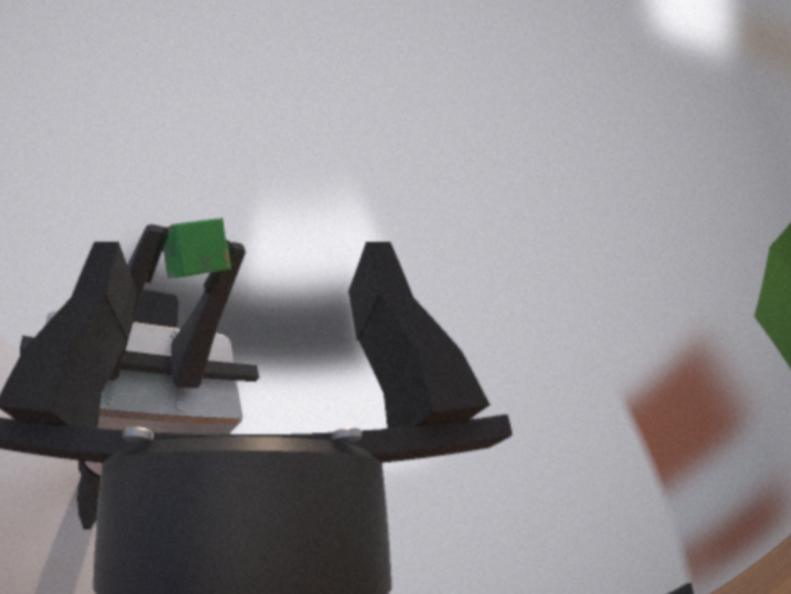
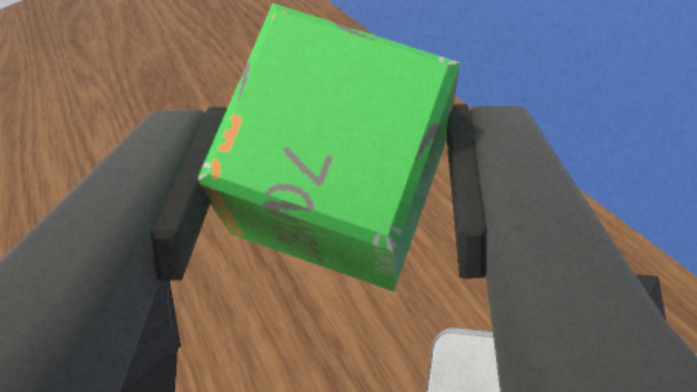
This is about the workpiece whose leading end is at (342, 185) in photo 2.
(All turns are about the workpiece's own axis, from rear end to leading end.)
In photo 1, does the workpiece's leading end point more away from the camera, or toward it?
Toward

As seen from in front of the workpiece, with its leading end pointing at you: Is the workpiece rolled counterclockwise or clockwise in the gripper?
Counterclockwise
